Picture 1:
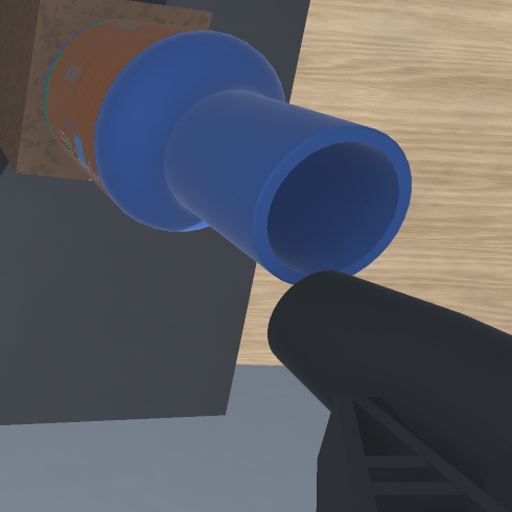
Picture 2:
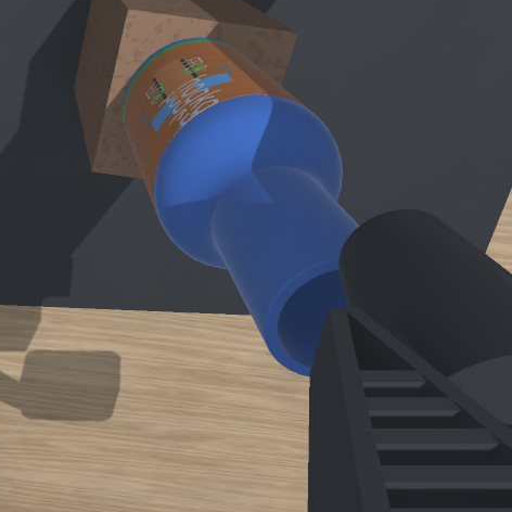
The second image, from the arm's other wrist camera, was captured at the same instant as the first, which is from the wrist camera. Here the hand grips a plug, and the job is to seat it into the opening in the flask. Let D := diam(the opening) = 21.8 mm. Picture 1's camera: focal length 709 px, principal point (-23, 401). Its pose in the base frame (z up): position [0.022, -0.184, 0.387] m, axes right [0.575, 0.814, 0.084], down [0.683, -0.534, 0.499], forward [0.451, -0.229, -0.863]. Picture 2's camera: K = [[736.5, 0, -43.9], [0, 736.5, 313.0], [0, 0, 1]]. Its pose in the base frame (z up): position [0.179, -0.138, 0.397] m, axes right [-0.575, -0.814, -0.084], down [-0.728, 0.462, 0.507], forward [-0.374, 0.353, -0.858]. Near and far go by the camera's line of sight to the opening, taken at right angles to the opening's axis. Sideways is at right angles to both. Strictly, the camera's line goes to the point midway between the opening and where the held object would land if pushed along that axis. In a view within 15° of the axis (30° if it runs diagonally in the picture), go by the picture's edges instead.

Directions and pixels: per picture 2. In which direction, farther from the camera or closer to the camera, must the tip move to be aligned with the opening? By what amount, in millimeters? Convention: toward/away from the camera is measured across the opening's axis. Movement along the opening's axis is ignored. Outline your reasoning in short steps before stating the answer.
Picture 2: tip at (396, 257), opening at (339, 320)
Picture 1: tip at (314, 319), opening at (332, 211)
Let g be the gap along the axis, d the offset away from picture 2's camera, and s the offset to the right in picture 2
s ≈ 13.2 mm
In picture 2 it looks -4.5 mm out along the axis: 0.61 g + 0.79 d - 0.06 s = -4.5
In picture 1 it looks 7.5 mm out along the axis: 0.56 g - 0.78 d - 0.29 s = 7.5
Solving: g = 6.6 mm, d = -9.8 mm
Final answer: 9.8 mm farther
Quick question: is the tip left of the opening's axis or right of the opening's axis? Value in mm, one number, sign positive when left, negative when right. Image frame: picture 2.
-13.2
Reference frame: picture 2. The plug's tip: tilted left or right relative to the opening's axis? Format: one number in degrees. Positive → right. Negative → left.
5
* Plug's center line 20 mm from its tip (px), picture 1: (400, 373)
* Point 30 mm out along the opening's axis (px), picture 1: (454, 274)
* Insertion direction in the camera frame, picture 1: [-0.08, -0.50, 0.86]
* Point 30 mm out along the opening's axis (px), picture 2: (413, 425)
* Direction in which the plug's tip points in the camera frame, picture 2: [0.21, -0.50, 0.84]
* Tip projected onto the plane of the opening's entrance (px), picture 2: (379, 240)
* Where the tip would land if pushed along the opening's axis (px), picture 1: (295, 304)
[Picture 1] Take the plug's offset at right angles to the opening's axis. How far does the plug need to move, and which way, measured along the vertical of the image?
15.2 mm toward the top
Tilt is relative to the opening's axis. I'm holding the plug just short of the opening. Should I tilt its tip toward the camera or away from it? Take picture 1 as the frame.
Away from the camera.
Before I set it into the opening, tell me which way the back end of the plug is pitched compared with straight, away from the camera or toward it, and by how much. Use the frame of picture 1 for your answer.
Away from the camera by 6°
